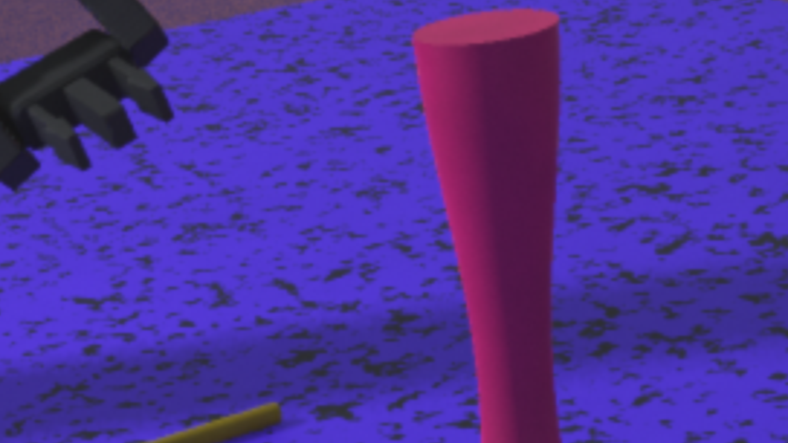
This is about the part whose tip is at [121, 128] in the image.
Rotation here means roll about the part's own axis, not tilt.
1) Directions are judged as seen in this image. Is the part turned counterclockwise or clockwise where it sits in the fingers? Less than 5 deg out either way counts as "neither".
clockwise
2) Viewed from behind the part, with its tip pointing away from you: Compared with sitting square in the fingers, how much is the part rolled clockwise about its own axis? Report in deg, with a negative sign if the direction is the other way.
-17
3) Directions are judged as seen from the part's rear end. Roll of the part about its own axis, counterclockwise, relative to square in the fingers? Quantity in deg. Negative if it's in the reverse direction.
17
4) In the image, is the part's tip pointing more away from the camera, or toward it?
toward
